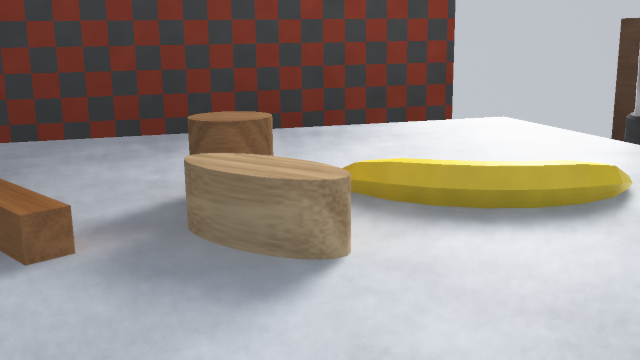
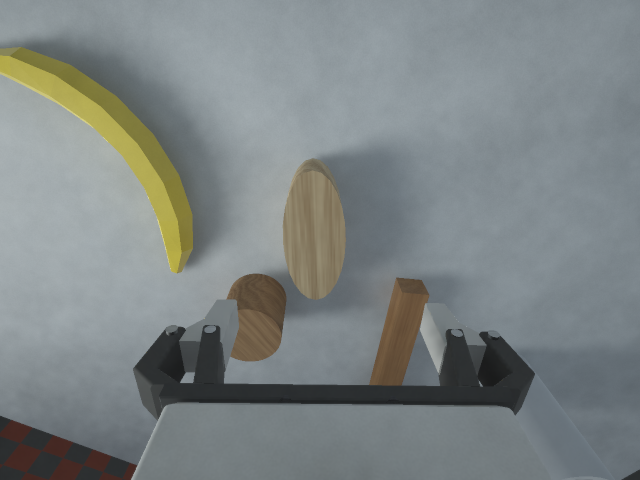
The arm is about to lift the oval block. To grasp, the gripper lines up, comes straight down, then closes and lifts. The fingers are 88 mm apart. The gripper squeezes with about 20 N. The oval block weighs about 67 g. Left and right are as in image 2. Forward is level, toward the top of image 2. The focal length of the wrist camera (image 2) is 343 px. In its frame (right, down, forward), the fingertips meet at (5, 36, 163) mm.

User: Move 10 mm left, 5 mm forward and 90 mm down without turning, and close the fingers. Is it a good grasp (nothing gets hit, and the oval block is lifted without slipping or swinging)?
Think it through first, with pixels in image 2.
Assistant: Open fingertips: (249, 228) and (373, 230)
Their height above the table: 23 mm
Way in: clear.
The fingers overlap it by 12 mm from their tips.
Width at the pads: 42 mm
Once gripped, the pads press on it head-on.
Weight: about 67 g
Center of mass: (314, 230), 3 mm horizontally from the middle of where it's gripped
The pads can hold that.
Answer: Yes
